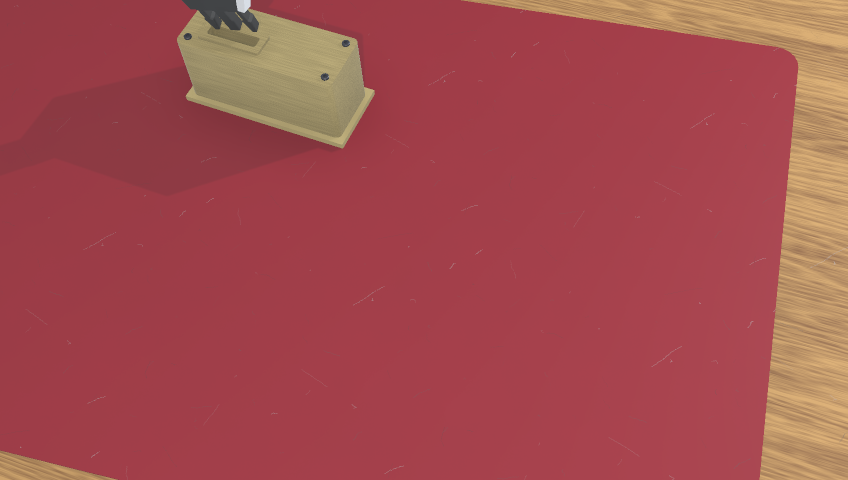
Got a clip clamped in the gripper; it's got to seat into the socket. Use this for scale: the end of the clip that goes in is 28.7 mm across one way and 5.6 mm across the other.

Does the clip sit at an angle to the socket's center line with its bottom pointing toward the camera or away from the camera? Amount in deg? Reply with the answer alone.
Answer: away, 11°
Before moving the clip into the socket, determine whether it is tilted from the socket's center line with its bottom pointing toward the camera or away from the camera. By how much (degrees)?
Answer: away, 11°
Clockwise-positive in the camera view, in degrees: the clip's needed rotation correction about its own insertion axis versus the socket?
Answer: 9°
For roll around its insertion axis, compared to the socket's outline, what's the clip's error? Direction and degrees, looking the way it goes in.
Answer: Counterclockwise 9°
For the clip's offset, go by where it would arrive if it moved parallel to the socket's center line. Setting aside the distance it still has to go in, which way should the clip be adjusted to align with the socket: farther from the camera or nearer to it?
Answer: Nearer
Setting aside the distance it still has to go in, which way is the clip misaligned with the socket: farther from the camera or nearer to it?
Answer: Farther
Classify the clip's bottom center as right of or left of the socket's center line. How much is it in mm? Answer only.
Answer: right, 3 mm
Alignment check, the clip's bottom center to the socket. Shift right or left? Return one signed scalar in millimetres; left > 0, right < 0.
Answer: 3
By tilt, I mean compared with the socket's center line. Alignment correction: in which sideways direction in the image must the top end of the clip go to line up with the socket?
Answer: Right
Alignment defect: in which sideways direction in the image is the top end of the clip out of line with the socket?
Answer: Left
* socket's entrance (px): (233, 35)
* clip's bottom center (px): (237, 26)
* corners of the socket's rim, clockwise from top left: (212, 24), (260, 38), (254, 47), (206, 33)
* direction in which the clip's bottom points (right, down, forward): [0.26, 0.29, 0.92]
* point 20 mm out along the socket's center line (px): (225, 9)
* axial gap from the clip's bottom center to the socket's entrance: 3 mm
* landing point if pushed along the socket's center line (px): (238, 29)
